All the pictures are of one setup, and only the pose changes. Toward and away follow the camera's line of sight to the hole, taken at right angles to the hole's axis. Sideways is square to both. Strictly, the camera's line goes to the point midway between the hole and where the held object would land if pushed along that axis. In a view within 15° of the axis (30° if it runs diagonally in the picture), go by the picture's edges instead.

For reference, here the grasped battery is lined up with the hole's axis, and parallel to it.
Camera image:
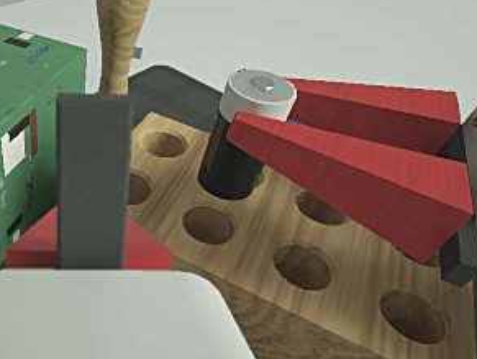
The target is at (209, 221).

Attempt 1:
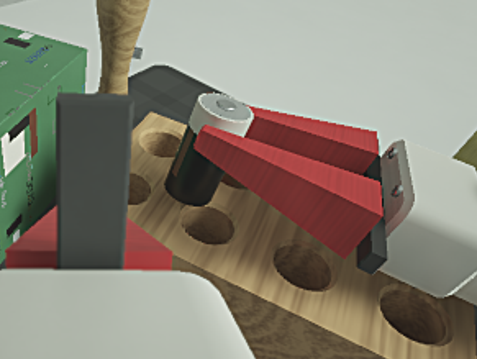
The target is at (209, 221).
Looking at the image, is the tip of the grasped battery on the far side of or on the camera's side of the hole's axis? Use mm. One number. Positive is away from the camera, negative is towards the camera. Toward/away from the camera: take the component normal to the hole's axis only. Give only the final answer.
10.8
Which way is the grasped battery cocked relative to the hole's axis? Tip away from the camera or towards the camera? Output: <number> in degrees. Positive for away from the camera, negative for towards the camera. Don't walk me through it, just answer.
-8
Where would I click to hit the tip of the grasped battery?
(187, 190)

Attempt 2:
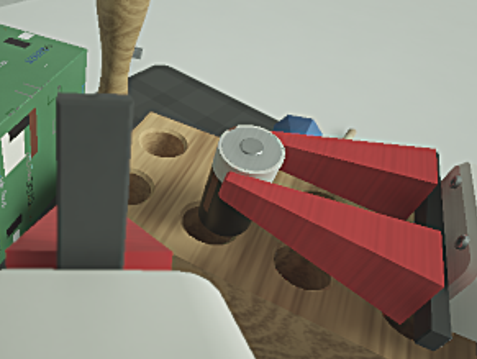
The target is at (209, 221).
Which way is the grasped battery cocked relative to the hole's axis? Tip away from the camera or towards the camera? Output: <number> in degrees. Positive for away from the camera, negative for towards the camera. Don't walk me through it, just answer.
12
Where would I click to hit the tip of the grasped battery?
(224, 214)

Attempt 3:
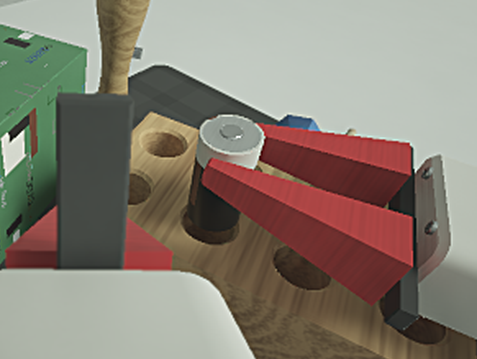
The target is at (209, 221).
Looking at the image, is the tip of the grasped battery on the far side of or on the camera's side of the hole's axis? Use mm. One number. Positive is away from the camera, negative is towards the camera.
0.2
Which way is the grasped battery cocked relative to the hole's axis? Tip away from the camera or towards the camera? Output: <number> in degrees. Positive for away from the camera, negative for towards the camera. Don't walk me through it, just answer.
5
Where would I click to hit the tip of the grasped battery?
(212, 211)

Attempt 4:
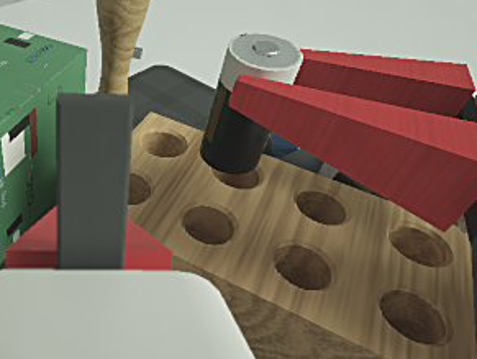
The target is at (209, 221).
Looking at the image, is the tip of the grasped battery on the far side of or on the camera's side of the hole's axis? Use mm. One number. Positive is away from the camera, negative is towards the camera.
1.1
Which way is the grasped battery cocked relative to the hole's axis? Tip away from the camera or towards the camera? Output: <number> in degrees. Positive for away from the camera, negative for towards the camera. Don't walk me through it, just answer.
4
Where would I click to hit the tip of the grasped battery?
(228, 154)

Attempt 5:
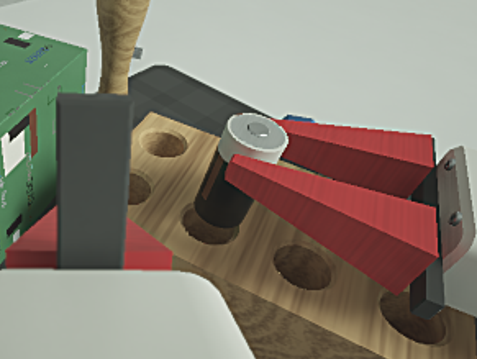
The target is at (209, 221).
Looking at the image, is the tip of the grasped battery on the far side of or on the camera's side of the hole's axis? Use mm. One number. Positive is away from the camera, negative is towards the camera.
5.1
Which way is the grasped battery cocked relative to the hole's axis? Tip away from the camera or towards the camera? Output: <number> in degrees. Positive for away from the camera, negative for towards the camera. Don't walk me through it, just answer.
0
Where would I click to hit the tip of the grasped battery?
(218, 209)

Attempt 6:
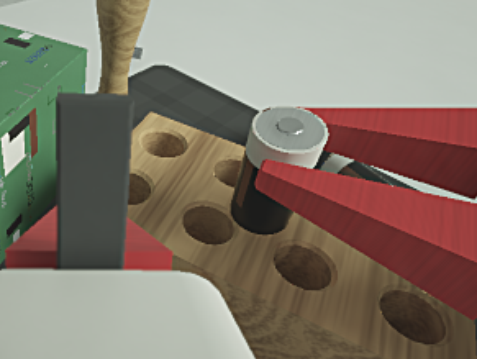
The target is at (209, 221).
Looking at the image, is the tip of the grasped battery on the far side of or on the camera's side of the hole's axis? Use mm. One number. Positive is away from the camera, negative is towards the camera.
-4.6
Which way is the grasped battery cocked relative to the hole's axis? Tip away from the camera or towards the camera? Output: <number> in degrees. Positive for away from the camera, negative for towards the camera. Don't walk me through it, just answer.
9
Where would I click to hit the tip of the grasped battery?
(259, 211)

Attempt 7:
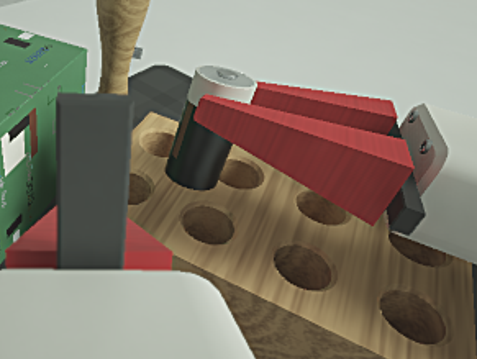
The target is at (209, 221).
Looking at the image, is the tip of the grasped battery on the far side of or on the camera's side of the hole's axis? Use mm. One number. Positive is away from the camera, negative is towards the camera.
2.3
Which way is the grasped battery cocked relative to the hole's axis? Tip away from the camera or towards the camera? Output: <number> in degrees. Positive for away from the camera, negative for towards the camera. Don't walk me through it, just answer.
-12
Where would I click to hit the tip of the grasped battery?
(190, 175)
